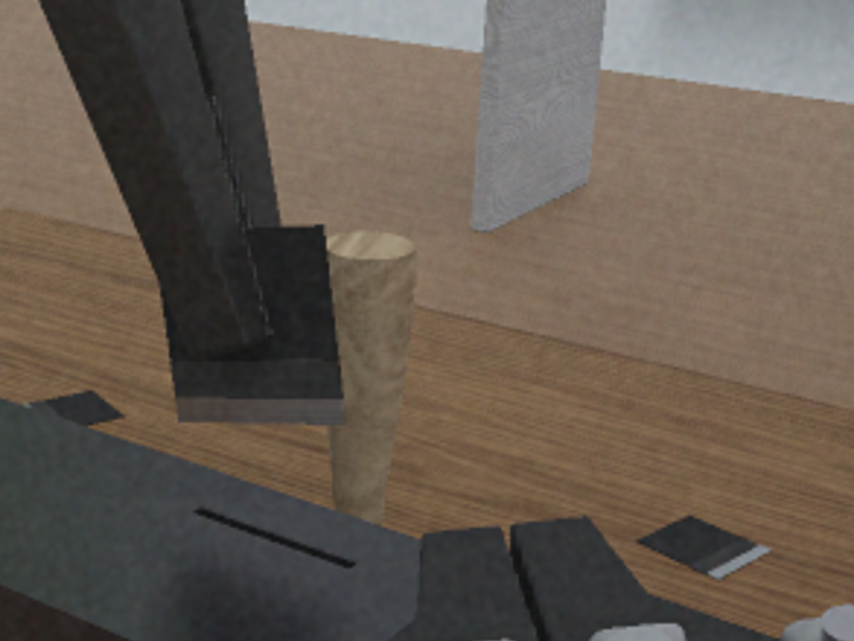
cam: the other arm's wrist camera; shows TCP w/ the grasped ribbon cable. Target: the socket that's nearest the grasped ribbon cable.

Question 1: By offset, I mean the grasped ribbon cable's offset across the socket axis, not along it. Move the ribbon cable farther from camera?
No
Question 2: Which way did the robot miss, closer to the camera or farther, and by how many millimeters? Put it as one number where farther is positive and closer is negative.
+10.7 mm
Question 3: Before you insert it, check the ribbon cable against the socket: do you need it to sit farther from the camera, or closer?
Closer
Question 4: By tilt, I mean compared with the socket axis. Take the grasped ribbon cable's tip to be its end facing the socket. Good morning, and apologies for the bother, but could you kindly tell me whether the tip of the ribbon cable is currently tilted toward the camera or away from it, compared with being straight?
Toward
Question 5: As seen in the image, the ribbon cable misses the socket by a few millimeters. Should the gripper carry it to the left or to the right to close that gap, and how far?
To the right, 1.9 mm
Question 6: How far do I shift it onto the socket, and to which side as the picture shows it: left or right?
1.9 mm to the right
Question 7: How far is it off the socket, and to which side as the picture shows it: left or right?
1.9 mm to the left
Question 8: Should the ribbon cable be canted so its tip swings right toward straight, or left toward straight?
Left
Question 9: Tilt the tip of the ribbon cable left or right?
Left
